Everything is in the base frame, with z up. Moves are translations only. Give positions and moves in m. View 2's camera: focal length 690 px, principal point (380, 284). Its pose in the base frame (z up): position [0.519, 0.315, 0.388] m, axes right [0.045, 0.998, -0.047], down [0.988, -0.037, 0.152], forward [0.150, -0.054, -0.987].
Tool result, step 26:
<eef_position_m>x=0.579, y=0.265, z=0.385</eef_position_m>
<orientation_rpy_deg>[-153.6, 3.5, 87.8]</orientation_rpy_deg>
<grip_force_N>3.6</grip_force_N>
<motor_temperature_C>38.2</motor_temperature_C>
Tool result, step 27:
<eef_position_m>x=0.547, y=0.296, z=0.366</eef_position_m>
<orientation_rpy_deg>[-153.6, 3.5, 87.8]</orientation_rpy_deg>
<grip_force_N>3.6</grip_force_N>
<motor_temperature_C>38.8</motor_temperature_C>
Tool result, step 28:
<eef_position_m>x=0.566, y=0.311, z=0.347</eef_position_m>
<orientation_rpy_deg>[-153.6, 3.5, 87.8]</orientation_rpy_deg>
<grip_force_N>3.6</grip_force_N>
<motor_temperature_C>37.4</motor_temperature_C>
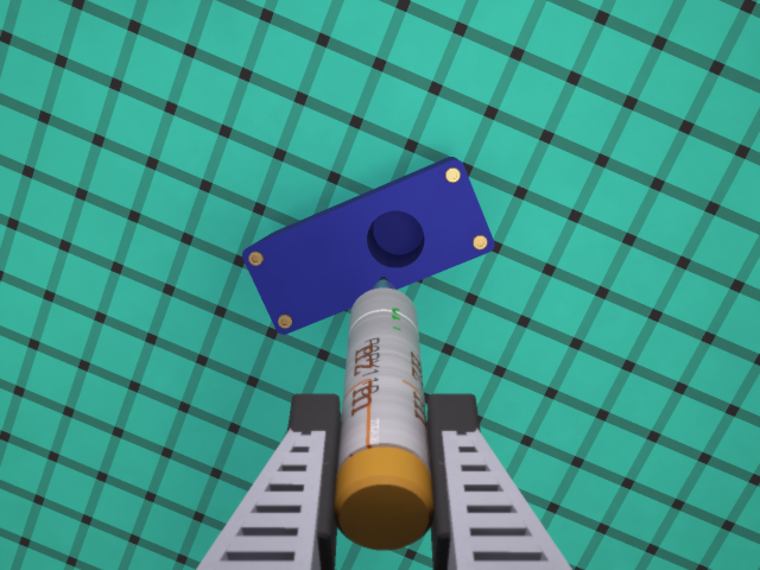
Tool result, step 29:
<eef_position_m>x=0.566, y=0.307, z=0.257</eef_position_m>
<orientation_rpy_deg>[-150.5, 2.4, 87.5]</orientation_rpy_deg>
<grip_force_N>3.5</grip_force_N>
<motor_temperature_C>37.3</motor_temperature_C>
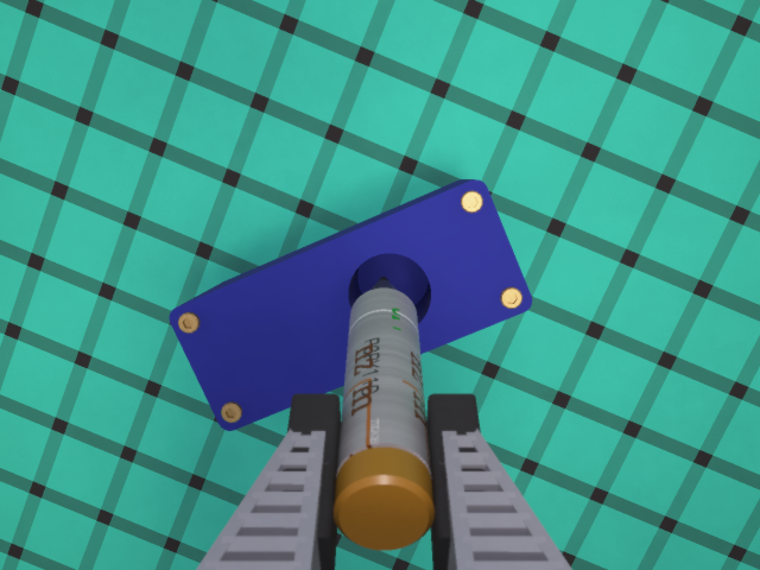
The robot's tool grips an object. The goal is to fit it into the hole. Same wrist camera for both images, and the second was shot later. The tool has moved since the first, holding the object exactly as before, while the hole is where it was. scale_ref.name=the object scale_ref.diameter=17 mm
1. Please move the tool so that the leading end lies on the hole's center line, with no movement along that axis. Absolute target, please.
x=0.571, y=0.308, z=0.257
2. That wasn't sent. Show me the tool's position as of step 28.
x=0.566, y=0.311, z=0.347
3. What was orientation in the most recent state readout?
[-150.5, 2.4, 87.5]
